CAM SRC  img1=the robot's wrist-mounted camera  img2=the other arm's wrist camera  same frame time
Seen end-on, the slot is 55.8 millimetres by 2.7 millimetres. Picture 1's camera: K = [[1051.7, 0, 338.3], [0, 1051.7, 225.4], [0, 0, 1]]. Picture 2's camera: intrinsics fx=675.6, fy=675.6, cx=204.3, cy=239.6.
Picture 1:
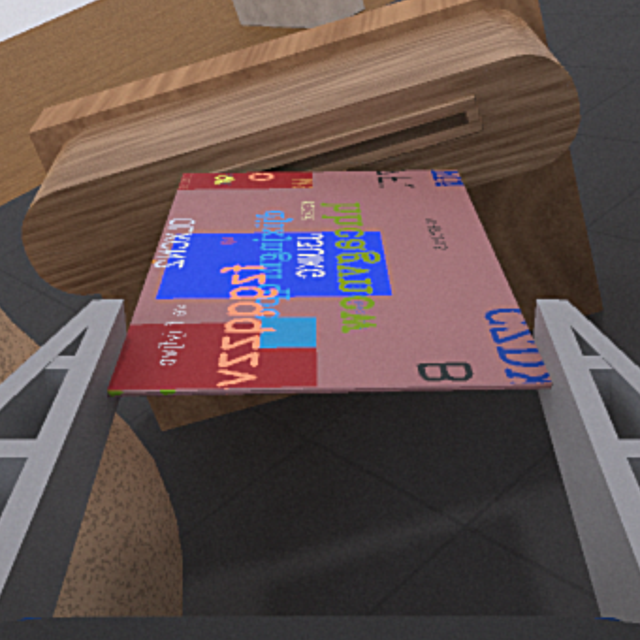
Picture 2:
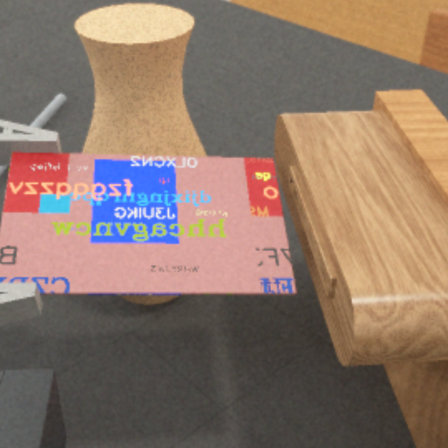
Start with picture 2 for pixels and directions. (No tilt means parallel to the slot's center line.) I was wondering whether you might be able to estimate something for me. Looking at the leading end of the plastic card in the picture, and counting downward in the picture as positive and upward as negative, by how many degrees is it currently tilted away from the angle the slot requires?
+3.5°
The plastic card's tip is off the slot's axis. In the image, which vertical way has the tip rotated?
Down
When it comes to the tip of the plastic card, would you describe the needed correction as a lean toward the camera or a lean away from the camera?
Toward
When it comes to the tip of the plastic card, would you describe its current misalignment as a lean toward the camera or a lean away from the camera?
Away
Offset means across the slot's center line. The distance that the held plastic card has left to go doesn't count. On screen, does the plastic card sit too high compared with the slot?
Yes
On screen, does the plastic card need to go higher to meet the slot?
No
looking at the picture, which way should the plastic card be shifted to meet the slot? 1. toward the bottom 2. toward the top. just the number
1
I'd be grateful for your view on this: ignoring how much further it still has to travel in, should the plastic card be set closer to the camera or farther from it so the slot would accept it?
closer
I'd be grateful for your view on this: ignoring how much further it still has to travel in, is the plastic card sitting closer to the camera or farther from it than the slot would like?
farther
